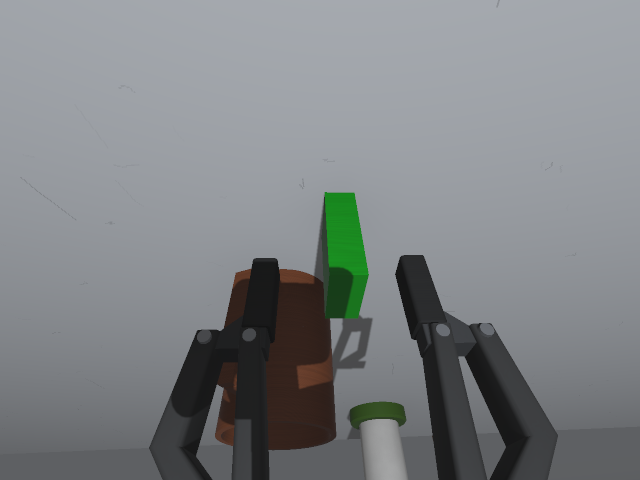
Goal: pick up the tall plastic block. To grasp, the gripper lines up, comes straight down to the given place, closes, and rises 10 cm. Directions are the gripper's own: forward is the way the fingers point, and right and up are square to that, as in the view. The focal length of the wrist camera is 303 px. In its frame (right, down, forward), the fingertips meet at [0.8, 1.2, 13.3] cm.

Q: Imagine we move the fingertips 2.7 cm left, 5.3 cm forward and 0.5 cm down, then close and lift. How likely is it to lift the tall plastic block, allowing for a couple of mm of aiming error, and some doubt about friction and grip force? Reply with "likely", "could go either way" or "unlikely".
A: unlikely

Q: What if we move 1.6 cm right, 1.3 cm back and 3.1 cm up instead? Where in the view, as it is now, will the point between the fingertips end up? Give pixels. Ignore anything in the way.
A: [392, 235]

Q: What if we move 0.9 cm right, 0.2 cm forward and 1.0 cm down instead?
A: [356, 276]
